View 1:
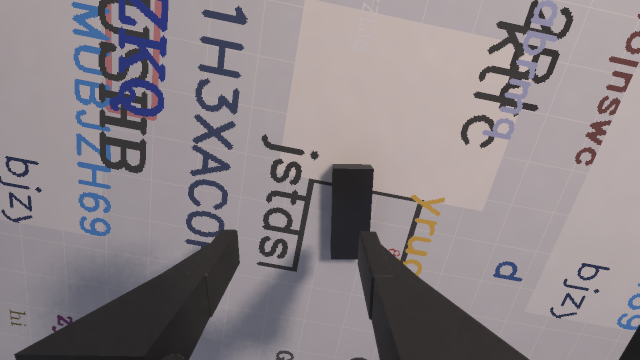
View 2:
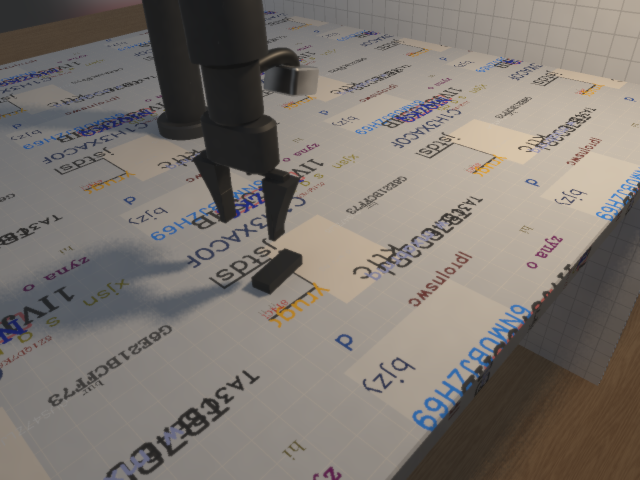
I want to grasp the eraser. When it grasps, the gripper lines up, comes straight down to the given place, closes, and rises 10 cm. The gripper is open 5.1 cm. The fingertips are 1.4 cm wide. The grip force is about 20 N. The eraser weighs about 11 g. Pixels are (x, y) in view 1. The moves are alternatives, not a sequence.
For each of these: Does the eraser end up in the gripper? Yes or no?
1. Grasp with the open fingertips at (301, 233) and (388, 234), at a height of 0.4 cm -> Yes
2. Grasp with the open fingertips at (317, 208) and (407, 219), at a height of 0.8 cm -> Yes
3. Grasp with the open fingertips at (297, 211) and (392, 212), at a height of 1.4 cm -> No
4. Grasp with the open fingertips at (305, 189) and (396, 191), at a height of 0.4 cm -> Yes
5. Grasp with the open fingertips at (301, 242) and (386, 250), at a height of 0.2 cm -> Yes
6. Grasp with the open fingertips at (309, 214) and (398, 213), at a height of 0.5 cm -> Yes
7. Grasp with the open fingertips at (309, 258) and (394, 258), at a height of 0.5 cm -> Yes
